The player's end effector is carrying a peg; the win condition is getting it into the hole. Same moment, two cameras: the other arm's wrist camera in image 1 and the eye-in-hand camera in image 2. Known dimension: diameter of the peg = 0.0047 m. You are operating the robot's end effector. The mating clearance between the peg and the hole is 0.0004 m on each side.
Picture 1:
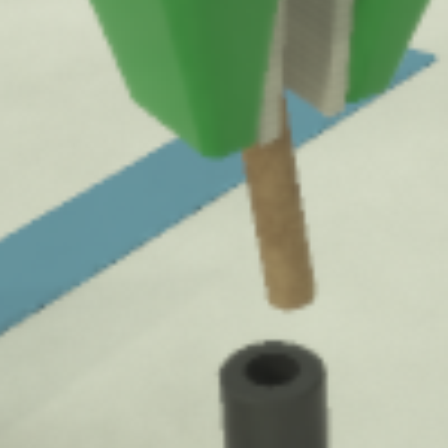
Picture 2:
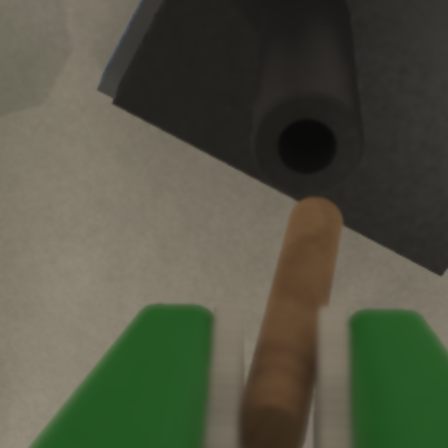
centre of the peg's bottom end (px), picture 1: x=291, y=295
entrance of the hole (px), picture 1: x=271, y=369
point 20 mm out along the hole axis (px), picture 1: x=259, y=192
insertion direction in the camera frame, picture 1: [0.08, 0.90, 0.43]
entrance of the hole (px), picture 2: x=307, y=146
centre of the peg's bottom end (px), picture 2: x=315, y=221
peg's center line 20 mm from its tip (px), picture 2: x=290, y=338
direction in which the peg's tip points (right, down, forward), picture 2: [0.14, -0.51, 0.85]
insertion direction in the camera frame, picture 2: [0.03, -0.52, 0.85]
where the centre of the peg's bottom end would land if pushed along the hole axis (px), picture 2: x=314, y=175
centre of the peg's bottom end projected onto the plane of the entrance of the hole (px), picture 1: x=297, y=379
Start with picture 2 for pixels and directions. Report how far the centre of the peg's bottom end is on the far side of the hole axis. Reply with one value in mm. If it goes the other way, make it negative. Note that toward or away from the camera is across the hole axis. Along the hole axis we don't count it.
2.9
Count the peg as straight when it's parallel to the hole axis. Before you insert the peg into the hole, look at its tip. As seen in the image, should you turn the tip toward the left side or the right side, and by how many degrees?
The left side, 6 degrees
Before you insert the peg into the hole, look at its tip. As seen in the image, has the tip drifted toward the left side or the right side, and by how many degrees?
The right side, 6 degrees
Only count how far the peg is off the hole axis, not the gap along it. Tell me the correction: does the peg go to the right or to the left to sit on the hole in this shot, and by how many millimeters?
To the left, 0.7 millimeters
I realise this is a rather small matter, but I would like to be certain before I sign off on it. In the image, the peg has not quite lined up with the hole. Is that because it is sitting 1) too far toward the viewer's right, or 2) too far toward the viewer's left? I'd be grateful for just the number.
1
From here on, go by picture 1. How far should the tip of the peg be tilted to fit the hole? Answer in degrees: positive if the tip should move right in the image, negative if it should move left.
-5°
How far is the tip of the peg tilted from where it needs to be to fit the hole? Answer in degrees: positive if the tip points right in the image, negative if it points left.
+5°
